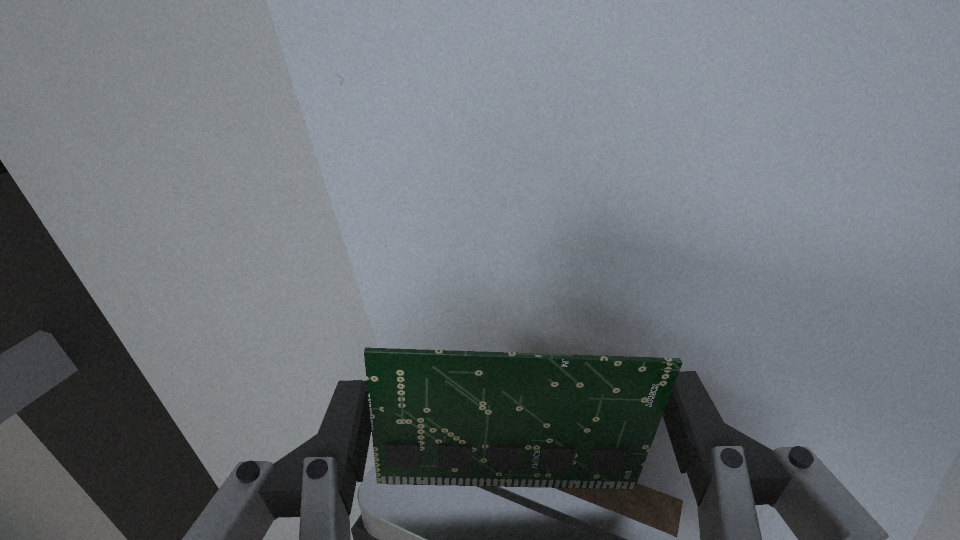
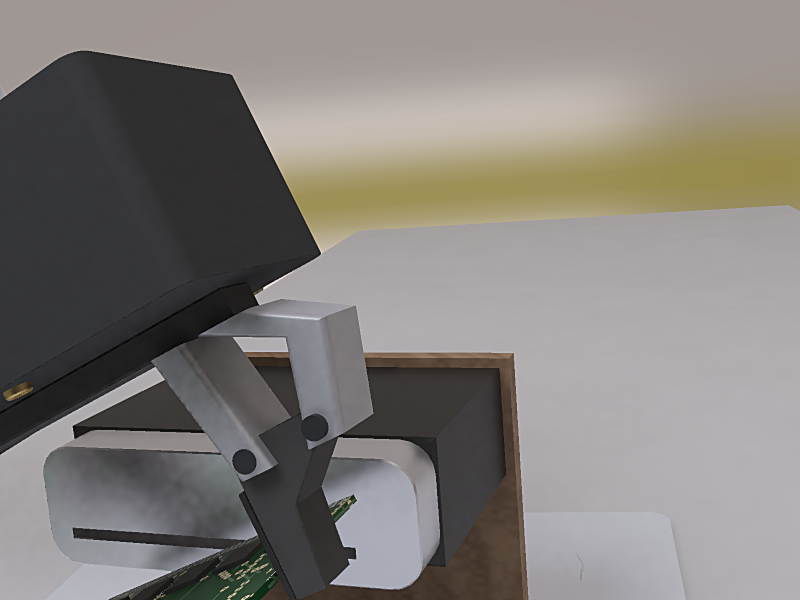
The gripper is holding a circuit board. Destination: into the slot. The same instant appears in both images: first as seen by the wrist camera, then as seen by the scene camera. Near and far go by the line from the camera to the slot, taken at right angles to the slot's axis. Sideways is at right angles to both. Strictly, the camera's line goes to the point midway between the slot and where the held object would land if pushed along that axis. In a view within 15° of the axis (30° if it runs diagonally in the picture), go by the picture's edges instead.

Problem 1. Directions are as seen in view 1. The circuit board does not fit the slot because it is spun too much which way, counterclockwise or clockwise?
counterclockwise

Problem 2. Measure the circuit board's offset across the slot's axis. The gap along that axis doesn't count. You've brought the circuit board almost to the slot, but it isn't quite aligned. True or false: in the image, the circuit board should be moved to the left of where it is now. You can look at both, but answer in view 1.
False

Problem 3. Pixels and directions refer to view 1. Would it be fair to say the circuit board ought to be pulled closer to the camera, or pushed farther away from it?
pulled

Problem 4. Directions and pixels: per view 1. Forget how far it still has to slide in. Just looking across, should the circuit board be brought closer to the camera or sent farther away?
closer

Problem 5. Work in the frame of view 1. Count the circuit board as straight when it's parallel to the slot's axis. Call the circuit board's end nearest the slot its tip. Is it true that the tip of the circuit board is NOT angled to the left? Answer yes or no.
no
